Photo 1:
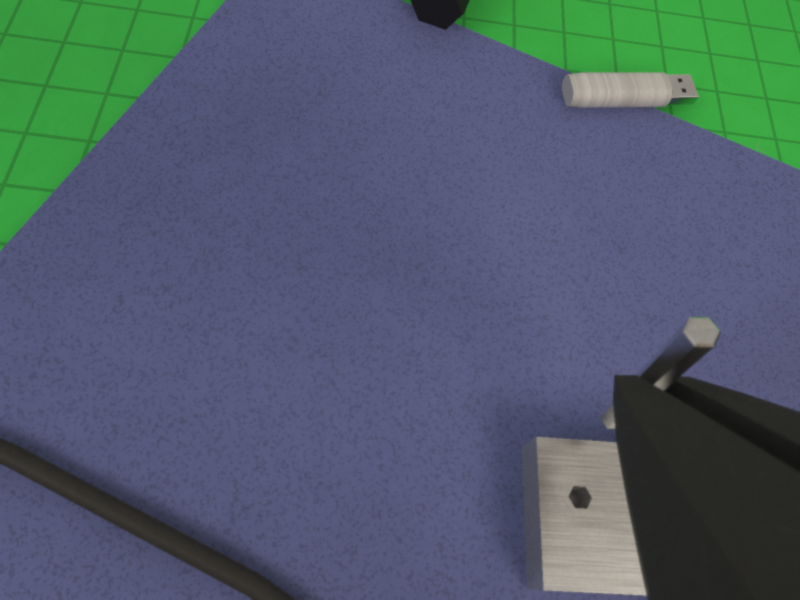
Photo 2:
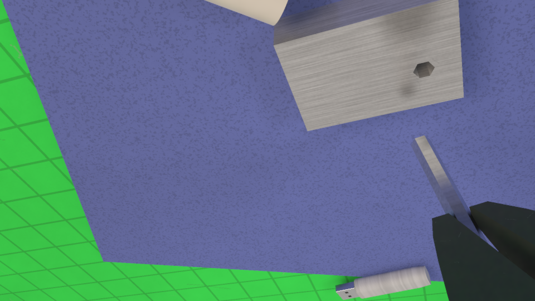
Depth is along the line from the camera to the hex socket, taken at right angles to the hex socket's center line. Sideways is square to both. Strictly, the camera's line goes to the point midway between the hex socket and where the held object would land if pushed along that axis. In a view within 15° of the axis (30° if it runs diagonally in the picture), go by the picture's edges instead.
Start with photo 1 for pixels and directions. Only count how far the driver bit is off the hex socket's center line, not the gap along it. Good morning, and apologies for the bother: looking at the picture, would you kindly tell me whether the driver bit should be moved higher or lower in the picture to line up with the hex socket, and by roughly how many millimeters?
Lower, by 15 mm
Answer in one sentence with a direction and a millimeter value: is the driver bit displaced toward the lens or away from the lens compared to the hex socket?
It is displaced 13 mm away from the lens.
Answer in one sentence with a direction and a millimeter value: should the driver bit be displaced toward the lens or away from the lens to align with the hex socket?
It should be displaced 13 mm toward the lens.
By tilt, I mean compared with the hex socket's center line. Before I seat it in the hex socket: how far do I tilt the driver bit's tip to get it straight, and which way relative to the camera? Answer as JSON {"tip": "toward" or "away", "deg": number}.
{"tip": "toward", "deg": 9}
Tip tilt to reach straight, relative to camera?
9° toward the camera.
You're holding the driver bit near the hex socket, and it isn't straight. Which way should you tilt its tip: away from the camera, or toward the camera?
toward
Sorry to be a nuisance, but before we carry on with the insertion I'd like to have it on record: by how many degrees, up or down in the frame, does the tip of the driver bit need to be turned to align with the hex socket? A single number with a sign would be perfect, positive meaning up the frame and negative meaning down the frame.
+4°
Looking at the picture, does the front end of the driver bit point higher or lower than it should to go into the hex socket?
lower
